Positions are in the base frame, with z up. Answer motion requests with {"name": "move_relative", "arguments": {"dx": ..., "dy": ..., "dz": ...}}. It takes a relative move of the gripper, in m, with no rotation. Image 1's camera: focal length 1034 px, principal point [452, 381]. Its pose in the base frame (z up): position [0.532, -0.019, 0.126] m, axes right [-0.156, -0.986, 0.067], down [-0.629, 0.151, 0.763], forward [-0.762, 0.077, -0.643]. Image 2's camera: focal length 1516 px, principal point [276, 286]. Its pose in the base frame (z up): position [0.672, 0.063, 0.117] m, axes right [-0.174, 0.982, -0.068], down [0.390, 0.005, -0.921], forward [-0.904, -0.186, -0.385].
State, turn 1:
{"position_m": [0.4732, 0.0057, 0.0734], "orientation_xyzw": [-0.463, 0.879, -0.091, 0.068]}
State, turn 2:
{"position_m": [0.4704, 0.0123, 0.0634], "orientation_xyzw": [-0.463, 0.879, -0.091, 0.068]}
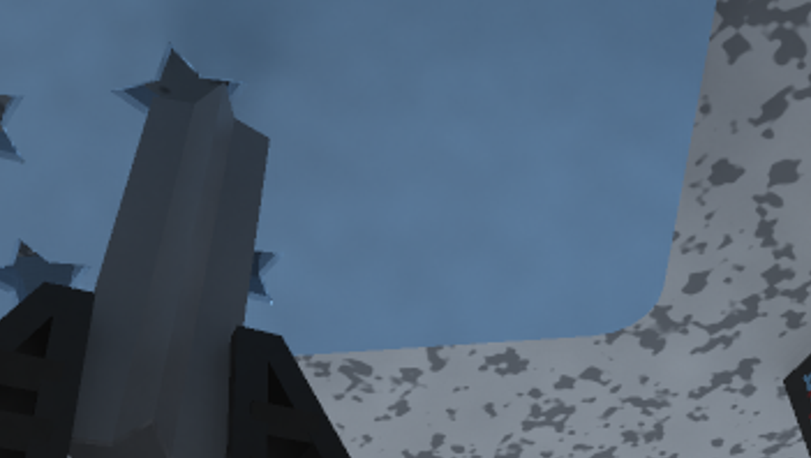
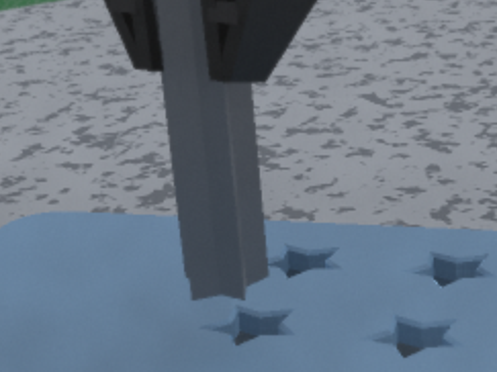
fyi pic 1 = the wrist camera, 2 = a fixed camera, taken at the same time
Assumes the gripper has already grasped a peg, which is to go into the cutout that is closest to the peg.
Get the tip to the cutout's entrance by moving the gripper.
{"name": "move_relative", "arguments": {"dx": -0.0007, "dy": 0.0035, "dz": -0.0069}}
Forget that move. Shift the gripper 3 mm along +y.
{"name": "move_relative", "arguments": {"dx": 0.0000, "dy": 0.0030, "dz": 0.0000}}
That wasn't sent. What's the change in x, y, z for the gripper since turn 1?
[-0.0028, 0.0066, -0.0100]
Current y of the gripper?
0.0123 m
